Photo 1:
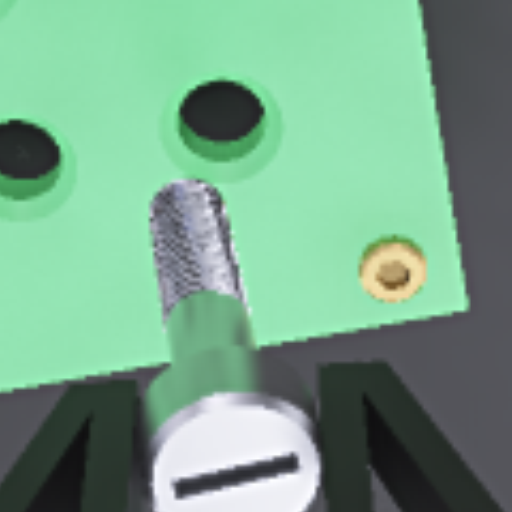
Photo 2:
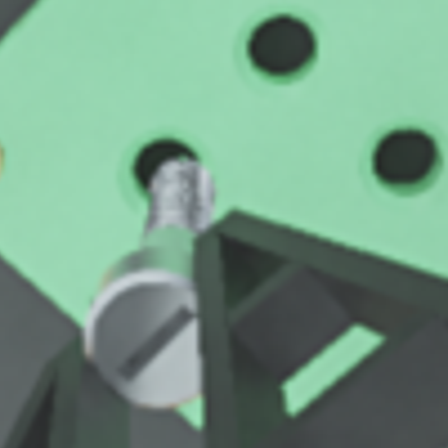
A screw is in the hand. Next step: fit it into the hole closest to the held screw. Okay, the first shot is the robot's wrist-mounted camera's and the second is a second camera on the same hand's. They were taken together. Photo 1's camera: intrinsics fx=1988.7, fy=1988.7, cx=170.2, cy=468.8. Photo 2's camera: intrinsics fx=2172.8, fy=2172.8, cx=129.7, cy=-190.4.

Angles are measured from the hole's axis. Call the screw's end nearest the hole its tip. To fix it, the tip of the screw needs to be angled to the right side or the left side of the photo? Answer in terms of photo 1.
It needs to be angled to the right side.
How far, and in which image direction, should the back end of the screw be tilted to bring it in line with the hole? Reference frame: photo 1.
6° to the left
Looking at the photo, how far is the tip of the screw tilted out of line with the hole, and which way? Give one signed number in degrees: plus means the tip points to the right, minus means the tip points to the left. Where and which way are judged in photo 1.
-6°
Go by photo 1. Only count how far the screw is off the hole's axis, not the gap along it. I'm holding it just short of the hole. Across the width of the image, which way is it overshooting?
To the left.
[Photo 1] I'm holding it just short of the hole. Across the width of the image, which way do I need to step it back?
To the right.
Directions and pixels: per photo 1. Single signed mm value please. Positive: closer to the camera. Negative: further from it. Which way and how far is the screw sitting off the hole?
-1
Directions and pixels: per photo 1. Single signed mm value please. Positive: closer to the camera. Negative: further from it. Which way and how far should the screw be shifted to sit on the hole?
1
